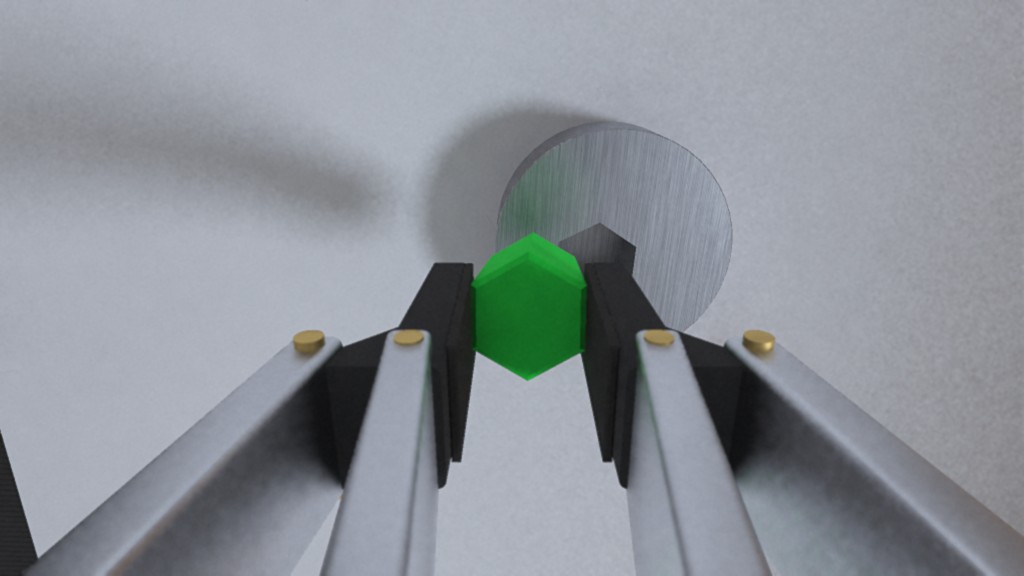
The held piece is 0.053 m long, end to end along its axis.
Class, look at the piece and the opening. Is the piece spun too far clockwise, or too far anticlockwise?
anticlockwise
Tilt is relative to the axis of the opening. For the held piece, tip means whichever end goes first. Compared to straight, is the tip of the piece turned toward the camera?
No
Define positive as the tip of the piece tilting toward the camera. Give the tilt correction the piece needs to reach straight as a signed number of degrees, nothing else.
10
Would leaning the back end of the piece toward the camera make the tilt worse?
Yes
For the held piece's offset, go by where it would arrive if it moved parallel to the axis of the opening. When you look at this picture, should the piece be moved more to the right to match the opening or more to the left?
right
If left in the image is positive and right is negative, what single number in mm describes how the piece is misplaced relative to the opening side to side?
+19.8 mm
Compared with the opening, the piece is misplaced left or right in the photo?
Left
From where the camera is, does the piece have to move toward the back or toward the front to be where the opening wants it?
back
